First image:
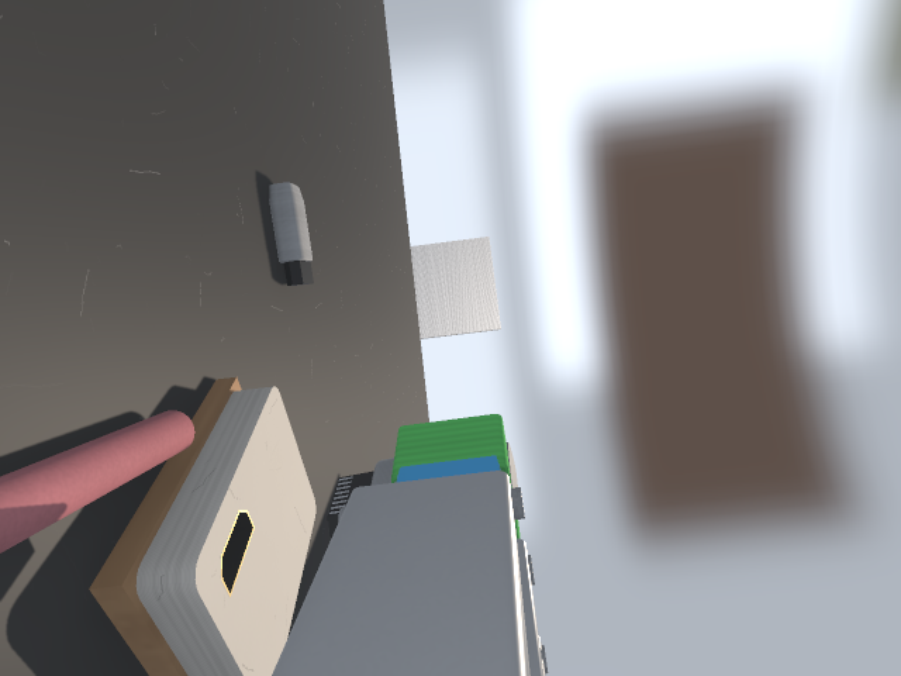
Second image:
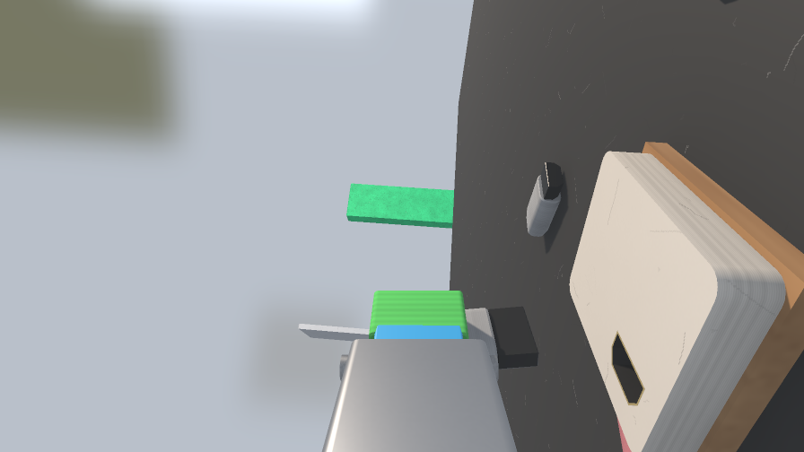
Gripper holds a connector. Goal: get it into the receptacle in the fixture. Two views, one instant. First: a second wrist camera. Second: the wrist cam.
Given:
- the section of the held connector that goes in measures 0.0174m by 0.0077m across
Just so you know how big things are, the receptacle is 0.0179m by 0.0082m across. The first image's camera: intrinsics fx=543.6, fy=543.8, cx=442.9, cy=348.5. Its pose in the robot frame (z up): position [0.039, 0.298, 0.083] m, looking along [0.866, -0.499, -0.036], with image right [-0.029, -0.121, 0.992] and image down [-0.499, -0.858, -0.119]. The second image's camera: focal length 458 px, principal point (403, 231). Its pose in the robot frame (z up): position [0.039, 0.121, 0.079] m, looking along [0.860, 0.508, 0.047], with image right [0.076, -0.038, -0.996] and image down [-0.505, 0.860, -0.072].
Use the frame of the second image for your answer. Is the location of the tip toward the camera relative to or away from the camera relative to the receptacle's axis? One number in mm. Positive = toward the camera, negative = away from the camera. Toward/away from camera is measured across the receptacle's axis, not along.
-5.9
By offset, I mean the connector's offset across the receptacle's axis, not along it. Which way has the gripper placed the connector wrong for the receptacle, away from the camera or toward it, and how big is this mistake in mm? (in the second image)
Away from the camera, 5.9 mm.
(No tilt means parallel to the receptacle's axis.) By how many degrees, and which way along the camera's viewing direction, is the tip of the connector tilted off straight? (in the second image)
3.4° toward the camera
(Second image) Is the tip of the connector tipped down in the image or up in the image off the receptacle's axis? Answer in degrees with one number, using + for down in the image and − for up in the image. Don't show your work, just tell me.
-9.2
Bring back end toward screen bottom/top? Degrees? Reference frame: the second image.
Toward screen top, 9.2°
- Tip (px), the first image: (338, 508)
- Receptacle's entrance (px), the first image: (236, 546)
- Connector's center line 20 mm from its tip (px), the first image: (419, 493)
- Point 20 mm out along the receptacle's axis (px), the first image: (325, 536)
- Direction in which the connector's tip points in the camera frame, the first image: [-0.96, 0.22, 0.17]
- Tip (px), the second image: (530, 338)
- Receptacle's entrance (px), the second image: (624, 371)
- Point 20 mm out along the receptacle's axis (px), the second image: (542, 364)
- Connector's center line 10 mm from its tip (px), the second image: (492, 341)
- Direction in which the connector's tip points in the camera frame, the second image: [0.99, -0.10, -0.07]
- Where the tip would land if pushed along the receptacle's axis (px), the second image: (614, 345)
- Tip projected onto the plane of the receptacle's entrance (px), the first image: (247, 518)
